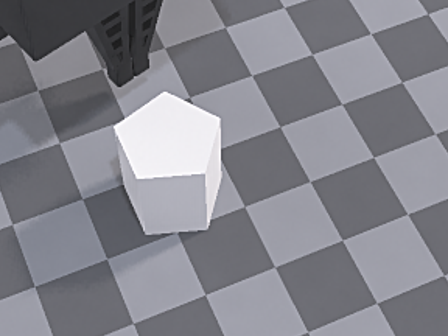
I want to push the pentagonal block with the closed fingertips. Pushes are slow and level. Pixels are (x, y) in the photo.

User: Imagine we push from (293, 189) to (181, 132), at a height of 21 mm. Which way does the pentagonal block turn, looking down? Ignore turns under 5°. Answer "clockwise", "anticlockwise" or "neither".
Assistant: anticlockwise

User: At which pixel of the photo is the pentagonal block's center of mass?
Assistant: (171, 167)

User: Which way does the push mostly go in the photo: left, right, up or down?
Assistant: left
